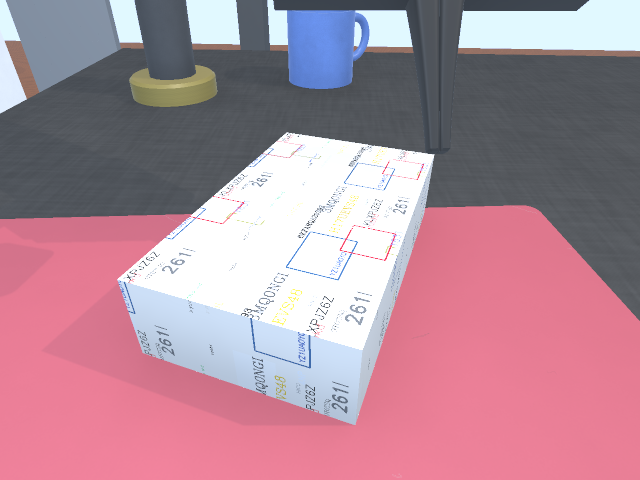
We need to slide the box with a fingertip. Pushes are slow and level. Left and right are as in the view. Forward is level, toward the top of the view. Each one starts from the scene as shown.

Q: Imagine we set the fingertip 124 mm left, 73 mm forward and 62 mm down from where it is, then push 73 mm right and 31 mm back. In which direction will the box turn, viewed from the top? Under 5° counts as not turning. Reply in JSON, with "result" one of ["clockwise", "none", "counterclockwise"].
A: {"result": "clockwise"}

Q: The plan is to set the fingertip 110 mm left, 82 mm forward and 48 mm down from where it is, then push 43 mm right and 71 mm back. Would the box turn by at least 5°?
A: Yes

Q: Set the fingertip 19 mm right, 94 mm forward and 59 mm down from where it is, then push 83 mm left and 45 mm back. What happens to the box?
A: It slides, and turns counterclockwise by about 20° (seen from above).

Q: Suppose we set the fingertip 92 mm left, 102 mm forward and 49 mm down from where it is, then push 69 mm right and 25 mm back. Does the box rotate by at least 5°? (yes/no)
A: yes

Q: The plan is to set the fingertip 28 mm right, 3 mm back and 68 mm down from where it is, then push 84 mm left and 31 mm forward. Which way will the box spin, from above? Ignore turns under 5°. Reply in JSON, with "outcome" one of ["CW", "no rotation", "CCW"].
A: {"outcome": "CCW"}

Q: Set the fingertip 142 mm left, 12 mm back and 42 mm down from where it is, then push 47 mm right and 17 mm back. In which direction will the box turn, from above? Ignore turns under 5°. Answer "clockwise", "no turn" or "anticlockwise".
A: anticlockwise

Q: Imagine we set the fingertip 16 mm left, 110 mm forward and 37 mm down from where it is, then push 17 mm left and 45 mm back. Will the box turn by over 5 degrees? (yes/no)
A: no

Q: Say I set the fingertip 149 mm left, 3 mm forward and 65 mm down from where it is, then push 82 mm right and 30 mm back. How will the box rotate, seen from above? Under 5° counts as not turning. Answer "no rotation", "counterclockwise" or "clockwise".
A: counterclockwise
